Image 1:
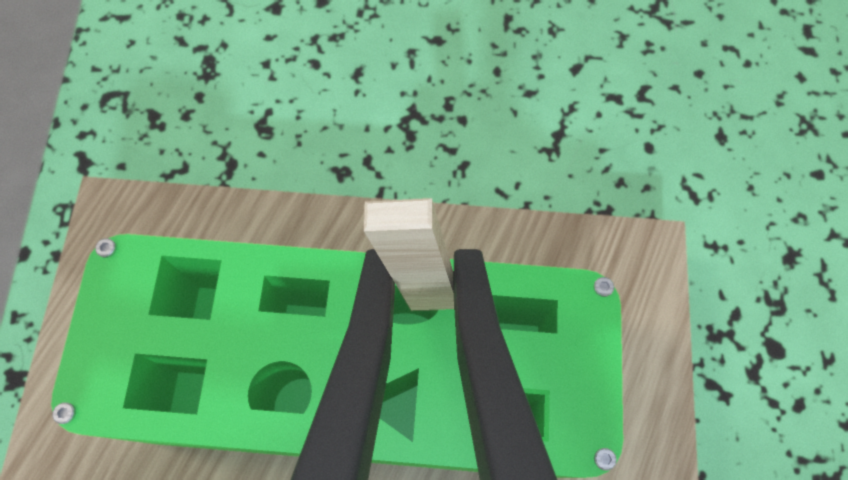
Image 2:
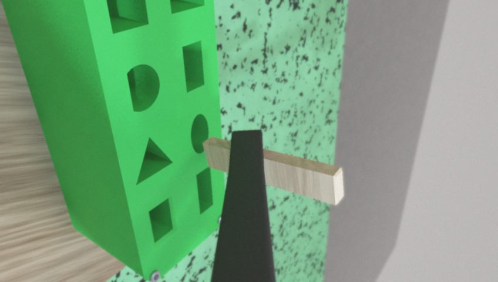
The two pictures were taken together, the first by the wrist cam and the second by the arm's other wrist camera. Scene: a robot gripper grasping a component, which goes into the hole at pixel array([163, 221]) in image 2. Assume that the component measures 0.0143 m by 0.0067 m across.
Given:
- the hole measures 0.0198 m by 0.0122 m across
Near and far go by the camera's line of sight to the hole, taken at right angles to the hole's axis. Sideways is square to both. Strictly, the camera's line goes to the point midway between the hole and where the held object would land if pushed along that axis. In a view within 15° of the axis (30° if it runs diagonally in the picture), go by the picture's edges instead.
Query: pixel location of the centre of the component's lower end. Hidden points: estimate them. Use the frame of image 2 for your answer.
(208, 151)
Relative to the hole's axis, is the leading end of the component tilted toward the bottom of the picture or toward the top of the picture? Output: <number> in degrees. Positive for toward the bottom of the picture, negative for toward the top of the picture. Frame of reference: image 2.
5
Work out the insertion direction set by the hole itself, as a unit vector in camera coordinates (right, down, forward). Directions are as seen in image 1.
[0.00, 0.33, 0.94]
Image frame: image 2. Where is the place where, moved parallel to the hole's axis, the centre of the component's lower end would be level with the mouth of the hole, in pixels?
(203, 149)
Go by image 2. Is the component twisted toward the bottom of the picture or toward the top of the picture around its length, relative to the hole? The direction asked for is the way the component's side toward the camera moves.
down
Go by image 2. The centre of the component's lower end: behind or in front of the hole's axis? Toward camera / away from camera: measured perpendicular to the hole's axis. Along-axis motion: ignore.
behind
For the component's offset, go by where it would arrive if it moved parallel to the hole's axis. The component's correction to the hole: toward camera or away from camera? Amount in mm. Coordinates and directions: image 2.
Toward camera, 2.7 mm.
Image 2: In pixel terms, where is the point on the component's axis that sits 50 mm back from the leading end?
(295, 174)
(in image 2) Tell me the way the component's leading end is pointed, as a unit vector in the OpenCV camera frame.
[-0.79, -0.18, 0.59]
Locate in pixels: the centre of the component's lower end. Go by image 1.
(435, 299)
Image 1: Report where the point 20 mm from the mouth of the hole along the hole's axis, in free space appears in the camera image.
(520, 405)
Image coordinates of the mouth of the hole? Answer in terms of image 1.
(511, 412)
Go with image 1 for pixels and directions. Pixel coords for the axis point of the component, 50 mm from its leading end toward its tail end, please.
(411, 245)
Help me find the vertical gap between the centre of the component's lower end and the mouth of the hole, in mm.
3.7 mm
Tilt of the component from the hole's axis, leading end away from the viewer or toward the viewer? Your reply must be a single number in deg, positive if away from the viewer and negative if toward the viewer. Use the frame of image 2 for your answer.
6
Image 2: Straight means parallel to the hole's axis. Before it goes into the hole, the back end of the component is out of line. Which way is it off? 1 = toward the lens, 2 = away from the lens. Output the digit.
1
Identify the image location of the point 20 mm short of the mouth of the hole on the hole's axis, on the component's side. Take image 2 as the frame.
(193, 239)
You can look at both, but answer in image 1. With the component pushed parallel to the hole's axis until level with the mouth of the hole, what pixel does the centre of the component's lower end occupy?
(434, 302)
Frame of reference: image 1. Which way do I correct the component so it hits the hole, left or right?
right
